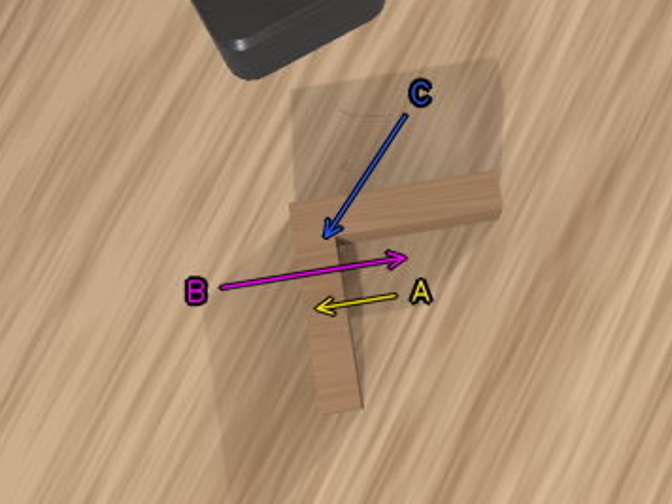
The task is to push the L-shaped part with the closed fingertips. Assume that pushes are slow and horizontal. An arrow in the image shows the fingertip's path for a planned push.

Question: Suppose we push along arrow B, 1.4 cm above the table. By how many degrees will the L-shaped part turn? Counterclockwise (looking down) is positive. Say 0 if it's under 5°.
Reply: 0
